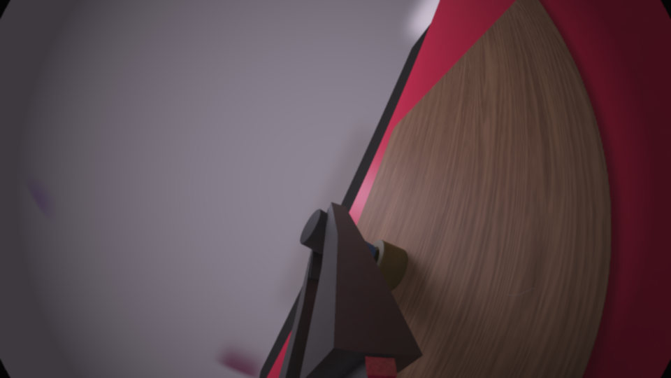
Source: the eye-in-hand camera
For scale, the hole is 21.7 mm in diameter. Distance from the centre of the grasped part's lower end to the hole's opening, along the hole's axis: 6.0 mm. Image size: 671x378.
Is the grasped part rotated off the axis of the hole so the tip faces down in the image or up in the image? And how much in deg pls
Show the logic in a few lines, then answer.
Tip at [368, 256]
50 mm back along its center line: [313, 227]
If it were straight, that would be at [309, 231]
The difference has a component of 4.5 px up in the image
At about 1.38 px/mm, that's 4.5 / 1.38 = 3.3 mm
Its rear end leans asin(3.3 / 50) = 4° that way, so its tip points down in the image
Answer: 4 deg down
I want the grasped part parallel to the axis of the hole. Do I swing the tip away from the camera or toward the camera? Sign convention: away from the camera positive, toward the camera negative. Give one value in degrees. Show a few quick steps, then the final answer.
If it were straight, the grasped part would be seen about 70° from end-on
It's seen about 60° from end-on
Its rear end leans 70 - 60 = 10° toward the camera, so its tip points away from the camera
Answer: -10
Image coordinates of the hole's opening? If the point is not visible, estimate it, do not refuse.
[371, 261]
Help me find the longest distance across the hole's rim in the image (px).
26
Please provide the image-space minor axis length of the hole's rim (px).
10
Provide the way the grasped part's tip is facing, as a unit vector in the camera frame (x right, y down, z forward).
[0.82, 0.51, 0.26]
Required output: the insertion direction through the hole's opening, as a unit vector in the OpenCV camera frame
[0.90, 0.43, 0.10]
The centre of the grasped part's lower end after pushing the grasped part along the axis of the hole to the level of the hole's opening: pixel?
[374, 259]
